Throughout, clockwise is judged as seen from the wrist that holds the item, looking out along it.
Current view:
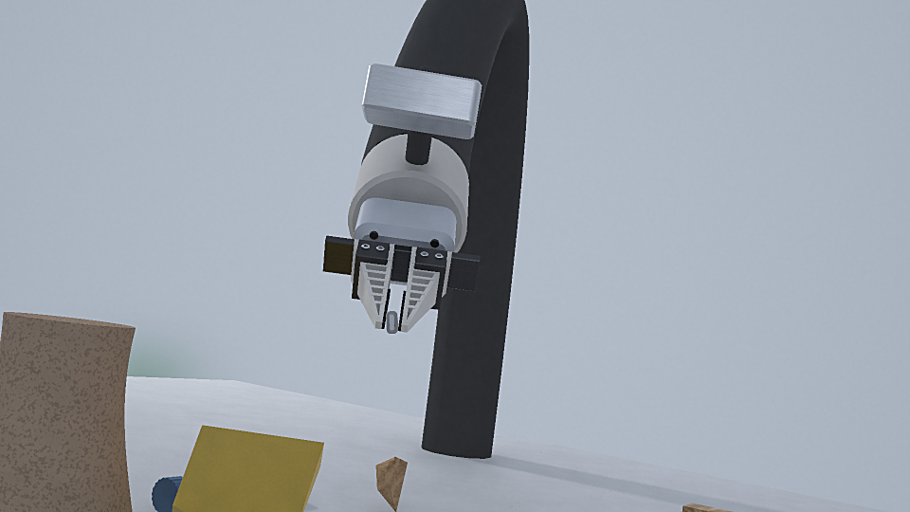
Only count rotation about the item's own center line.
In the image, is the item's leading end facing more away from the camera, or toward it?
toward
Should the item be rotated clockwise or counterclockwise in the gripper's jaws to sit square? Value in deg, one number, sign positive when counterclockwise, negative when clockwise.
+10
